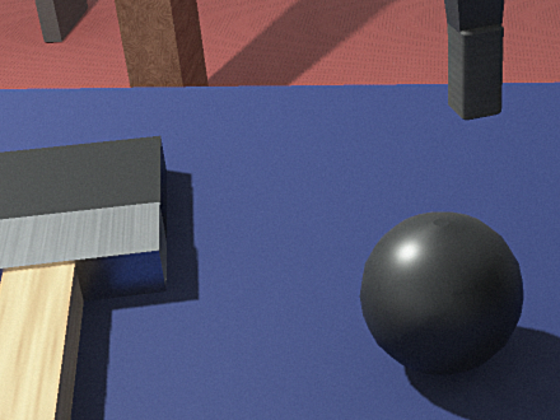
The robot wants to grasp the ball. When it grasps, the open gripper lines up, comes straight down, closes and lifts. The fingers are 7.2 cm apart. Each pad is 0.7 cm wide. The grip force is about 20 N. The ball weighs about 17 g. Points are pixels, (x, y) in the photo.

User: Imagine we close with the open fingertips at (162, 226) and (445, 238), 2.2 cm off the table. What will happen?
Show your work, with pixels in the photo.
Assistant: Way in: a finger hits the ball at (452, 219).
Answer: A finger hits the ball on the way in.
